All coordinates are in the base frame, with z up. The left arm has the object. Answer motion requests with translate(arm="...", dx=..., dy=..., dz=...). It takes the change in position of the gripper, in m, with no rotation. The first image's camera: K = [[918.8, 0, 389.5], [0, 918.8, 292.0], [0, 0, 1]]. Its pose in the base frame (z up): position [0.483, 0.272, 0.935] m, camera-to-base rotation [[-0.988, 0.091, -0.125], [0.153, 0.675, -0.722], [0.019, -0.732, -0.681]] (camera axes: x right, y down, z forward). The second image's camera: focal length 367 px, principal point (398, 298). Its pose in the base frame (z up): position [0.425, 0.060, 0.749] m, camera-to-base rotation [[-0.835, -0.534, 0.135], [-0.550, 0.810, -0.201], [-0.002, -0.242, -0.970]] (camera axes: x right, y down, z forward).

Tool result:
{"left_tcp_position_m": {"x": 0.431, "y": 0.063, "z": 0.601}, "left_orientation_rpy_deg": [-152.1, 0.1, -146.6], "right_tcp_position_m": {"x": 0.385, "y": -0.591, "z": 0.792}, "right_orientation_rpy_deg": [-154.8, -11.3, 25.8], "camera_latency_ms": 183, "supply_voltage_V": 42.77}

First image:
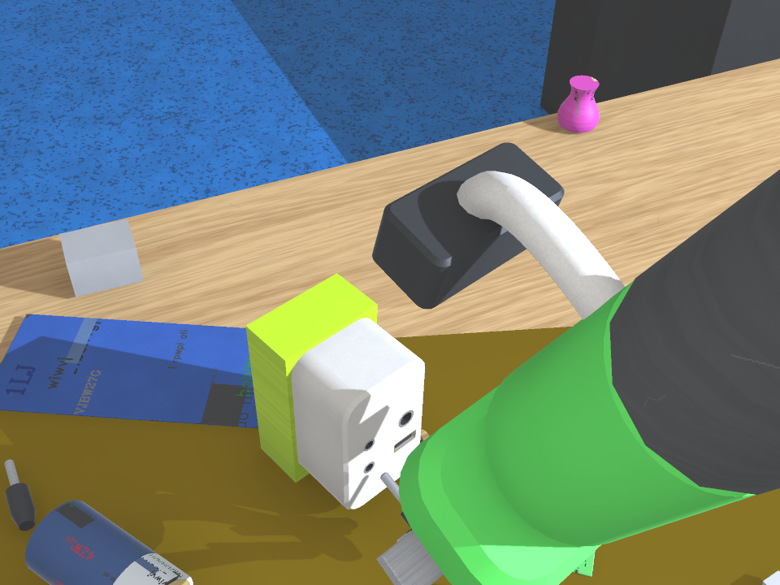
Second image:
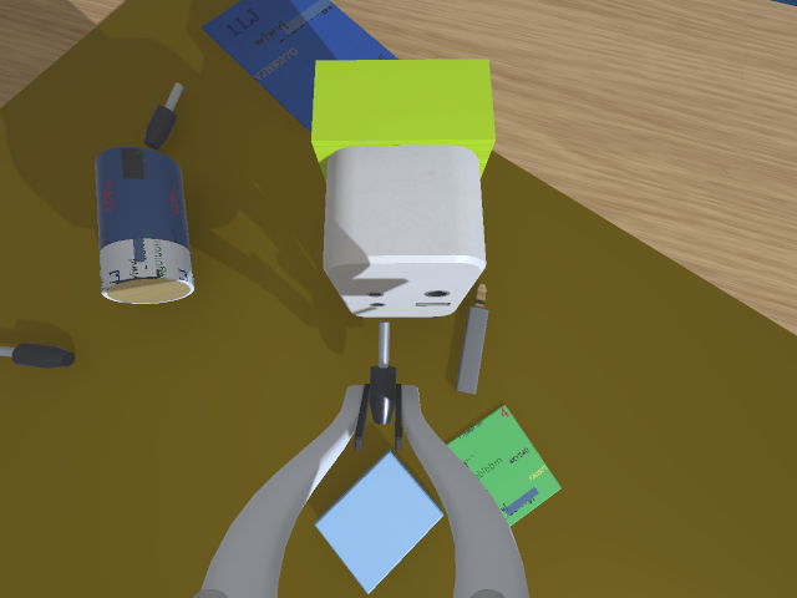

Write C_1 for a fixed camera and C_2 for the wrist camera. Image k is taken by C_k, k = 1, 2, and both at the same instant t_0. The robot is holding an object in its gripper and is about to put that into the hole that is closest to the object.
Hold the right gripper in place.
translate(arm="right", dx=0.000, dy=0.000, dz=0.000)
